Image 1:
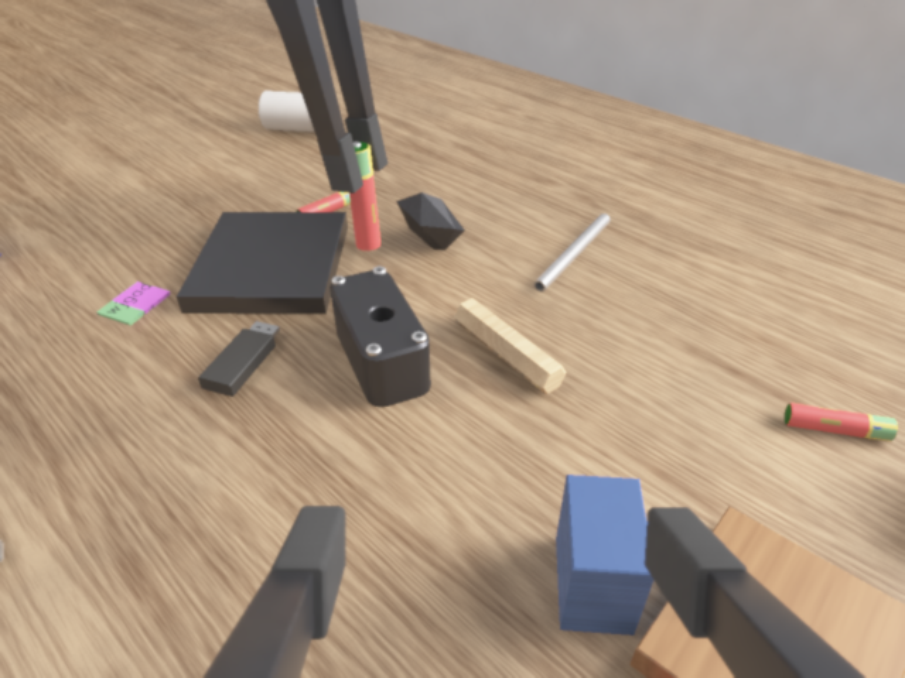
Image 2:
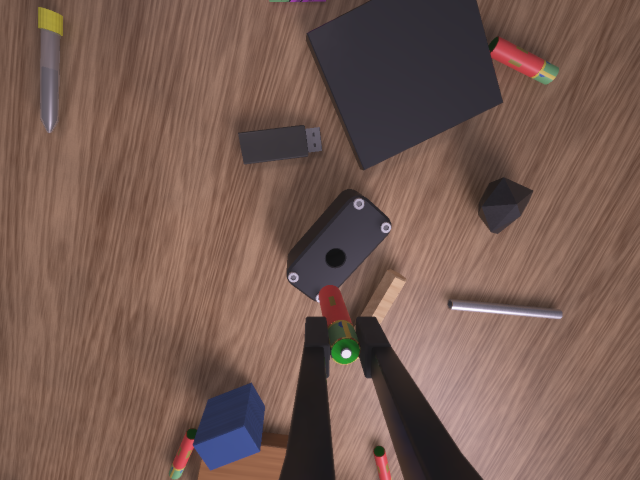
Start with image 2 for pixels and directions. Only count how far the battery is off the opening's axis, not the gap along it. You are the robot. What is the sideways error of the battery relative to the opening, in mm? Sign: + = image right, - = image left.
-8.7 mm

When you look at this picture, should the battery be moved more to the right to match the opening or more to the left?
right

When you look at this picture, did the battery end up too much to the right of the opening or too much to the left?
left
